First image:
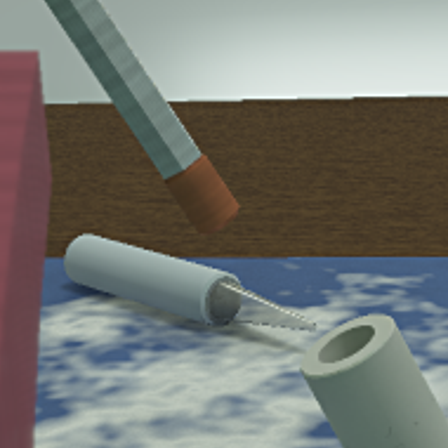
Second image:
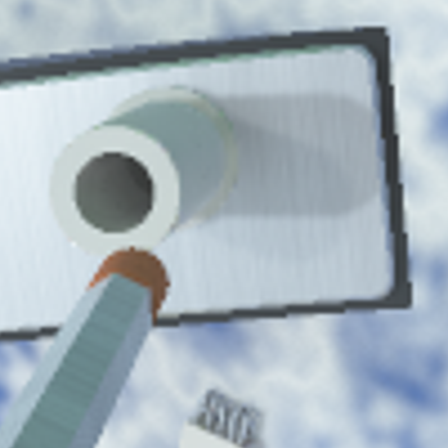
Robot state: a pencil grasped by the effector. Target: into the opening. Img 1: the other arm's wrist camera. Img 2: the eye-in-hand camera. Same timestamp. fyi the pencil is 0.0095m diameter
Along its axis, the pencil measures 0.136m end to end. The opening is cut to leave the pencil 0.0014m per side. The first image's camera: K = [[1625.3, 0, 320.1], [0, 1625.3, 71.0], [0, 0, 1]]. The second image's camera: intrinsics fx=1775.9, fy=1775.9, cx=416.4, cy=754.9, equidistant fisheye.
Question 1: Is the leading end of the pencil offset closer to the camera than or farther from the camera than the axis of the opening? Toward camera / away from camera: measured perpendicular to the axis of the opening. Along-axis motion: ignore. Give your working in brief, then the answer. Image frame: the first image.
The first image: leading end at [221, 223], opening at [346, 344]
The second image: leading end at [134, 280], opening at [114, 192]
Let g be the gap along the axis, d the offset away from the first image's camera, and s the offset to the right in the first image
s ≈ -9.8 mm
In the first image it looks 31.6 mm out along the axis: 0.92 g + 0.39 d + 0.01 s = 31.6
In the second image it looks 11.1 mm across the axis (down is positive): 0.88 d - 0.47 s = 11.1
Solving: g = 31.3 mm, d = 7.4 mm
=> farther
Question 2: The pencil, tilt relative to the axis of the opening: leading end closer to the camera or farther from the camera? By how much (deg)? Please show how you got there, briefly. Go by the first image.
If it were straight, the pencil would be seen about 73° from end-on
It's seen about 77° from end-on
Its tail end leans 77 - 73 = 4° farther from the camera, so its leading end points closer to the camera
=> closer, 4°
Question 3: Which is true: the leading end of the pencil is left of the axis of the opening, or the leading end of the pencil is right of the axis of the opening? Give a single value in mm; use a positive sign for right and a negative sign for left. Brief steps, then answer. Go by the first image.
Leading end at [221, 223], opening at [346, 344]
Gap along the axis ≈ 31.2 mm
Pushed straight in, it lands at [295, 356]
Its miss has a component of 50.6 px left
Scale that way ≈ 5.16 px/mm
Offset = 50.6 / 5.16 = 9.8 mm
=> -9.8
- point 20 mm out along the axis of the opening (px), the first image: [299, 257]
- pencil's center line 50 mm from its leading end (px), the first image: [75, 5]
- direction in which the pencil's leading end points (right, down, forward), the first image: [0.53, 0.83, 0.18]
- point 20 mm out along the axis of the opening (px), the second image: [78, 216]
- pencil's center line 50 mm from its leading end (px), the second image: [64, 407]
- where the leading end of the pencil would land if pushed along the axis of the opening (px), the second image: [183, 237]
